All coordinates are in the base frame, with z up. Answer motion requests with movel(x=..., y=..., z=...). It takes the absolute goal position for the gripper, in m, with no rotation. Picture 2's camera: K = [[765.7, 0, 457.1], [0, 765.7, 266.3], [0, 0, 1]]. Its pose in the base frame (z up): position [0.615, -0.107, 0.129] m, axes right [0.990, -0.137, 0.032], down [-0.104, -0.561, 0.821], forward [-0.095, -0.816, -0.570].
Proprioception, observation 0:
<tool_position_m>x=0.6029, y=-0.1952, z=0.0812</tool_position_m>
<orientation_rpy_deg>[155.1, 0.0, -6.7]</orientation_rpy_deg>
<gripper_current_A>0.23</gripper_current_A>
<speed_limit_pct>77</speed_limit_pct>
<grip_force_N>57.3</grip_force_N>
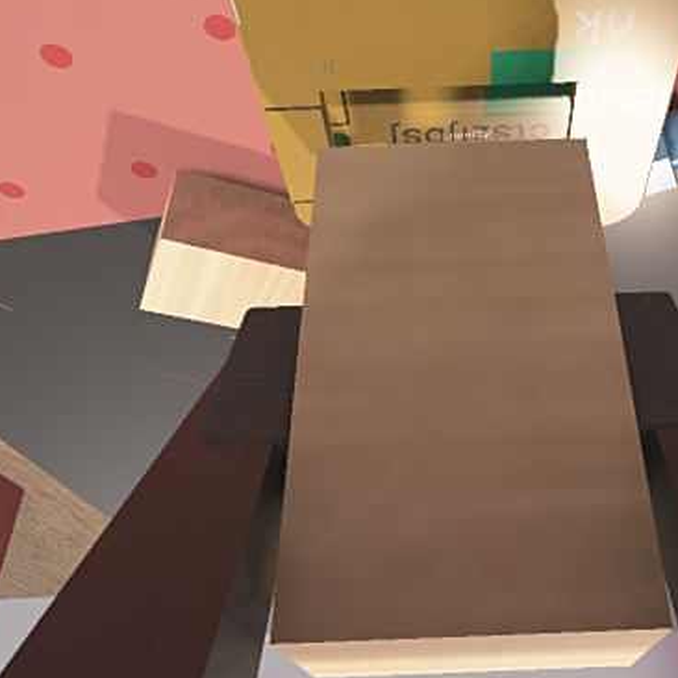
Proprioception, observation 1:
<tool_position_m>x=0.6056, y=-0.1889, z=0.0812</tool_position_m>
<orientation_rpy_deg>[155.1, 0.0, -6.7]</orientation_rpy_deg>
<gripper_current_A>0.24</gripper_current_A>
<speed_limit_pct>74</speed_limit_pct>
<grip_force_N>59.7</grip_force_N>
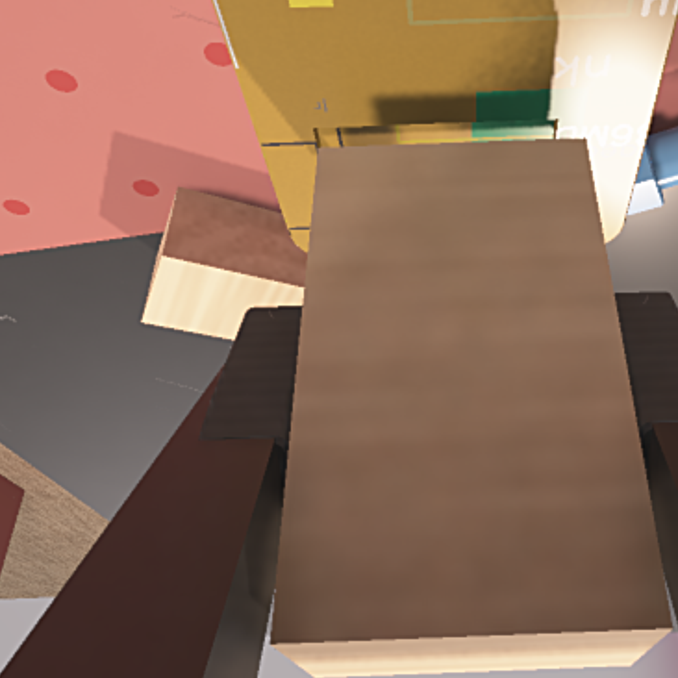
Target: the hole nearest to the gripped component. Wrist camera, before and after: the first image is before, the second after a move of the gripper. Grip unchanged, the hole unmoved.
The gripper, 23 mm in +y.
movel(x=0.6056, y=-0.1659, z=0.0812)
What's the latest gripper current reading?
0.24 A
